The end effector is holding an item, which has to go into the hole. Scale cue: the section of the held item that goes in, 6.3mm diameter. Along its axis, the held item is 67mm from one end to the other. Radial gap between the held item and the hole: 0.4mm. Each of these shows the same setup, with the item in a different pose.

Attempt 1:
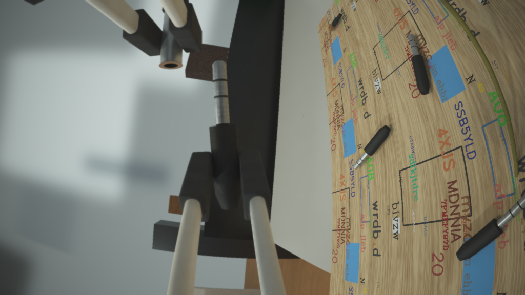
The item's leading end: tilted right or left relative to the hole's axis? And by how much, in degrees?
left, 2°
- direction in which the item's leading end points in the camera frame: [-0.08, -1.00, -0.05]

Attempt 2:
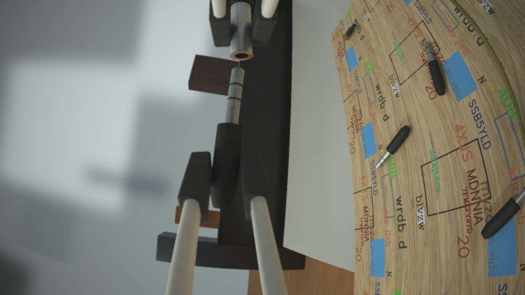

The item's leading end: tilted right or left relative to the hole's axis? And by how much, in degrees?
right, 8°
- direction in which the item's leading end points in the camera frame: [0.09, -0.98, 0.16]

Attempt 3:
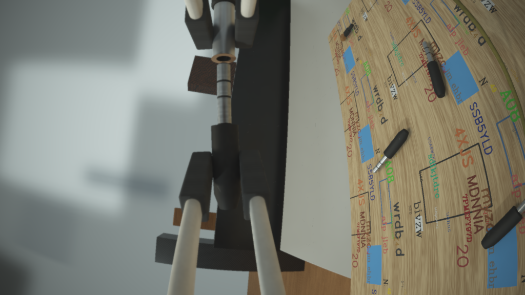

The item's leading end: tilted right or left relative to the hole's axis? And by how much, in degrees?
0°
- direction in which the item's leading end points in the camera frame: [-0.04, -1.00, 0.02]
